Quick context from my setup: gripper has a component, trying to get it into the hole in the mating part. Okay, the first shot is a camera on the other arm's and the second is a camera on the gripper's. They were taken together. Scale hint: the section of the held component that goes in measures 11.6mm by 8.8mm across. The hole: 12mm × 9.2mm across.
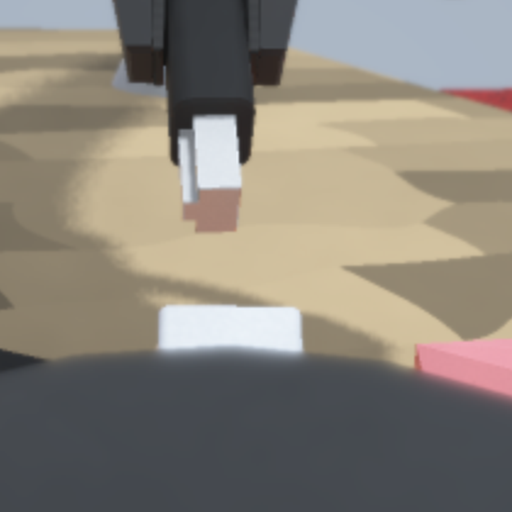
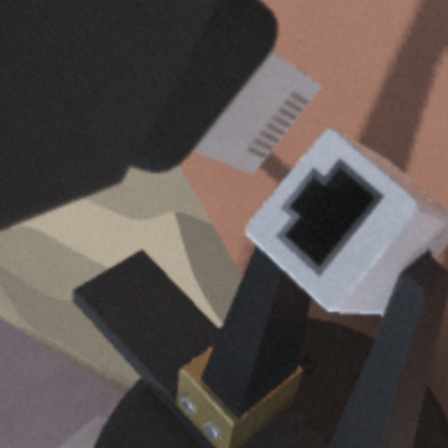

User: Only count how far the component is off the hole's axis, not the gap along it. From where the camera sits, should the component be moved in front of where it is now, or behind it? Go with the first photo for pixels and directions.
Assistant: in front
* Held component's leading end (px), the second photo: [268, 113]
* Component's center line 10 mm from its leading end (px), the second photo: [215, 85]
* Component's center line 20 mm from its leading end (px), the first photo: [210, 114]
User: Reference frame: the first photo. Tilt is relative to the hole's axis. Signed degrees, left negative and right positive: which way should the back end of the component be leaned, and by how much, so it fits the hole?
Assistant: +3°
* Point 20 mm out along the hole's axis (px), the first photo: [226, 224]
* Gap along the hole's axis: 28.7 mm
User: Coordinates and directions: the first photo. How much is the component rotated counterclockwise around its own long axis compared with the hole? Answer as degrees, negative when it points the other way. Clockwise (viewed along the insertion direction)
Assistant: 1
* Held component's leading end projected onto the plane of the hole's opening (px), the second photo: [363, 164]
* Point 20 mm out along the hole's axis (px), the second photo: [261, 194]
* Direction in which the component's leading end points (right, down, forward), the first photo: [0.09, 0.80, -0.60]
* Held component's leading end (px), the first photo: [218, 211]
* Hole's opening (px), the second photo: [329, 216]
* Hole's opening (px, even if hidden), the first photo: [227, 342]
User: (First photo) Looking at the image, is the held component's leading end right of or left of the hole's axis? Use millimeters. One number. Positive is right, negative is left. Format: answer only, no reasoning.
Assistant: -1.3
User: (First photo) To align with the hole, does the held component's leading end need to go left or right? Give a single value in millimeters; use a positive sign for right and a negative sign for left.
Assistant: 1.3
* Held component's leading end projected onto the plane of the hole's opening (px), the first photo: [218, 373]
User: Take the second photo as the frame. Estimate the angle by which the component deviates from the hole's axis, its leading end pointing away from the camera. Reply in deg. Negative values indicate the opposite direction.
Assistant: -3
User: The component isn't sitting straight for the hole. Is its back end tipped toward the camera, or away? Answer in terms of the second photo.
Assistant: Away
